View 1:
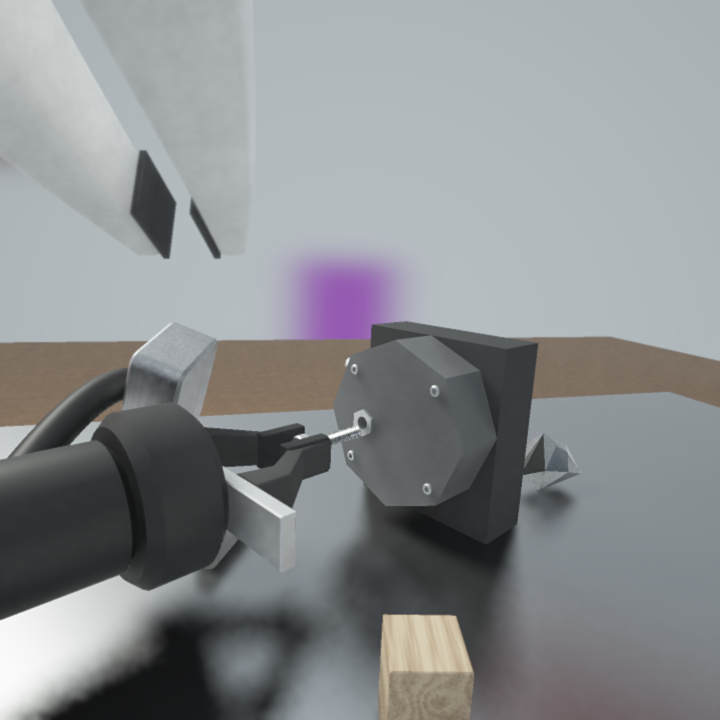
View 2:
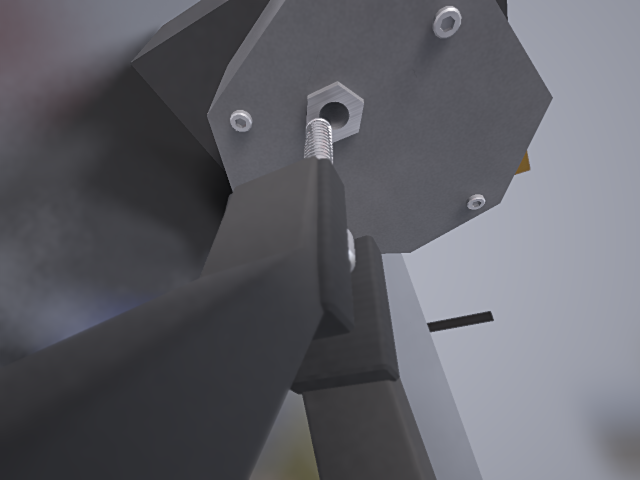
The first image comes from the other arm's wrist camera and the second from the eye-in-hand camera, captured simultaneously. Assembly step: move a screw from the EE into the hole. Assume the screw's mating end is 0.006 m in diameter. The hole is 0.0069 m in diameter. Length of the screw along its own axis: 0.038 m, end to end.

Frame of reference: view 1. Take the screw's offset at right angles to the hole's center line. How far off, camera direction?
1.8 mm too far from the camera.
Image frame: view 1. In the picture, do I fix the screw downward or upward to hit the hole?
Fix it upward in the picture.
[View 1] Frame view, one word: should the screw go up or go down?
up
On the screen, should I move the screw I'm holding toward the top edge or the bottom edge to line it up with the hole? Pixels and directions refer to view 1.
top
